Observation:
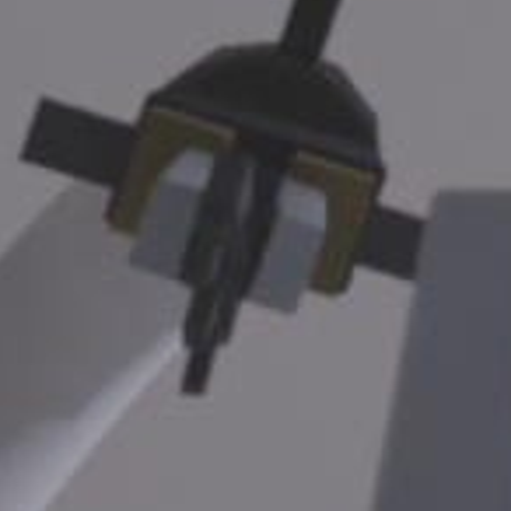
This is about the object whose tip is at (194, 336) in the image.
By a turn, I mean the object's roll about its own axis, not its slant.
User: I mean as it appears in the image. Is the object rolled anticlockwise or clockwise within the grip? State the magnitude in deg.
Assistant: 14 degrees anticlockwise

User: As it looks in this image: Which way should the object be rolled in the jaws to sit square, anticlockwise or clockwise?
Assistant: clockwise

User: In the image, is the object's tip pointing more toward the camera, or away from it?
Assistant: toward
